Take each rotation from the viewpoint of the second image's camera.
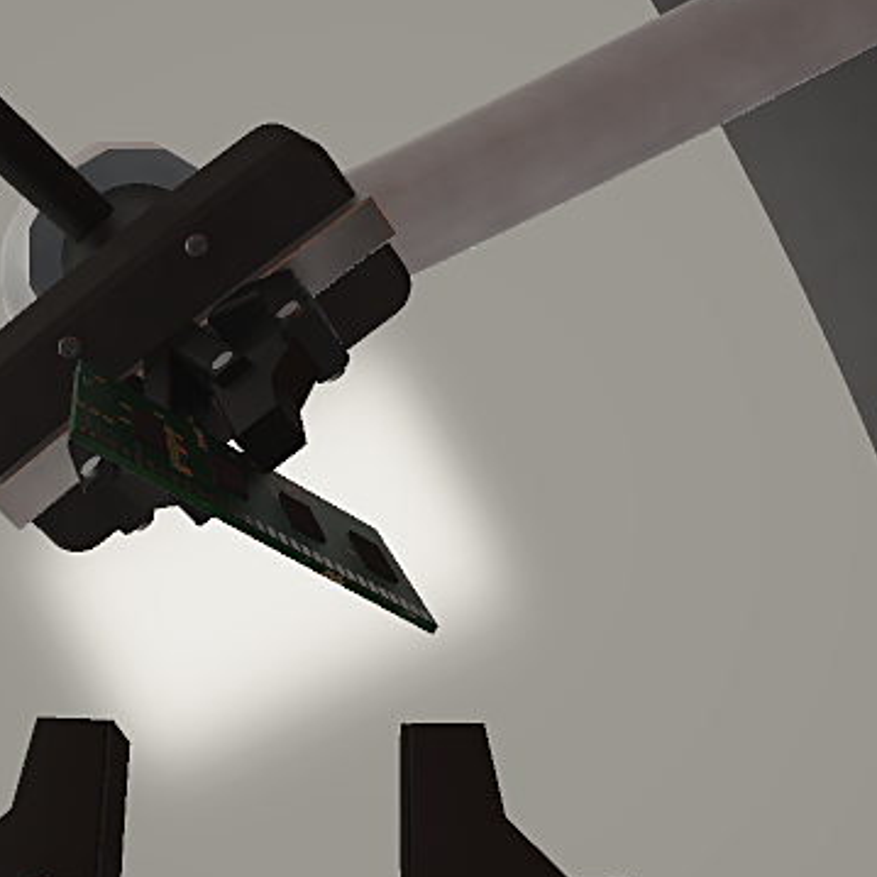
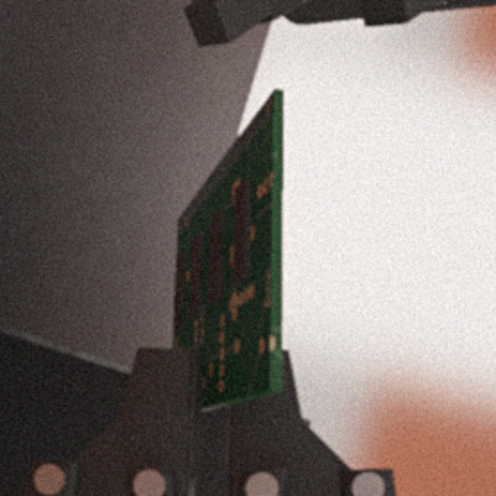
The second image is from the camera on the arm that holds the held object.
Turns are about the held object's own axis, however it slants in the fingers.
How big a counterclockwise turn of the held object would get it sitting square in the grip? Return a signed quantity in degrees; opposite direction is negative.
20
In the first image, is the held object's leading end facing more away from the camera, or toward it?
toward
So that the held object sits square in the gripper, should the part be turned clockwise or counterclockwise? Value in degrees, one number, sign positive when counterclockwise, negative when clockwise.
20
